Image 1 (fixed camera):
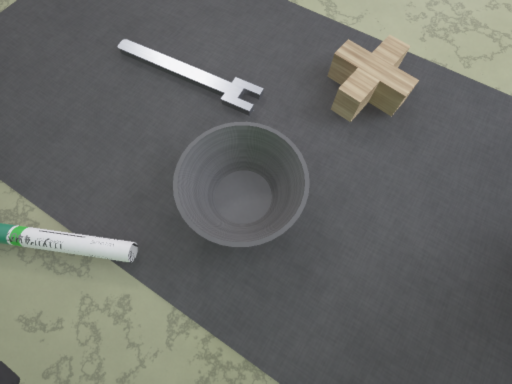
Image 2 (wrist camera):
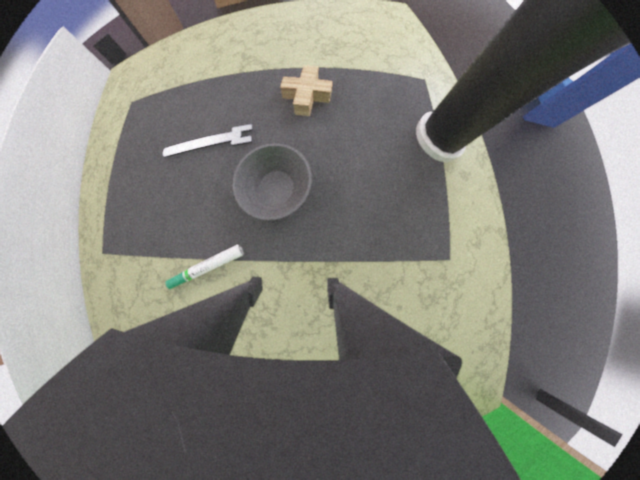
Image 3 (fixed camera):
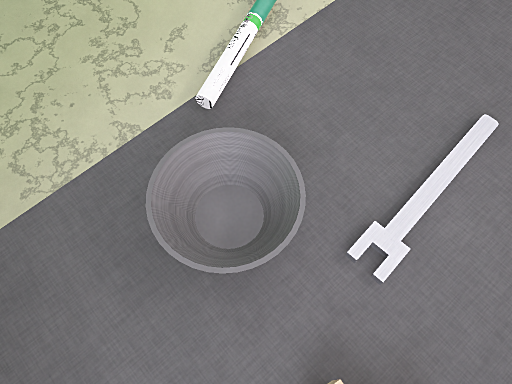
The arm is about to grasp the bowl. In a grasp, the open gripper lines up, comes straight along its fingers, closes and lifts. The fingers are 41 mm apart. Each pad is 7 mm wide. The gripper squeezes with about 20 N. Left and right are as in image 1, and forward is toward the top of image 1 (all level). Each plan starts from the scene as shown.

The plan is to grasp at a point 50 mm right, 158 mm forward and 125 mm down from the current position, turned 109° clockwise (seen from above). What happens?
The fingers miss it, and close on air.

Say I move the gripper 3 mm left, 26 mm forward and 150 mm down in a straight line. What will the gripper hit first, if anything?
Nothing
